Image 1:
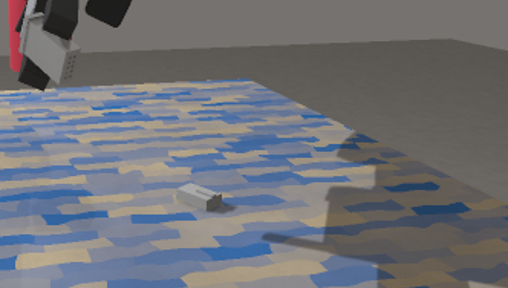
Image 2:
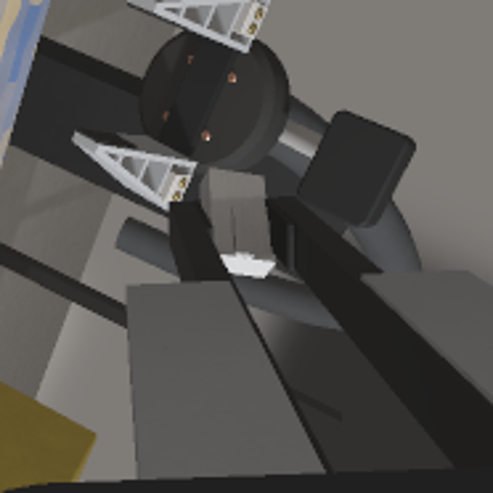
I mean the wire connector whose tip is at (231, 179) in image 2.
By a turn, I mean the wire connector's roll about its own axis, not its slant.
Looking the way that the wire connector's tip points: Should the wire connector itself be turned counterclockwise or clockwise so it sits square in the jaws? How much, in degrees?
Counterclockwise, 13.6°
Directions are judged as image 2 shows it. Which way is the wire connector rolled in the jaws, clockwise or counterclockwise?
Clockwise
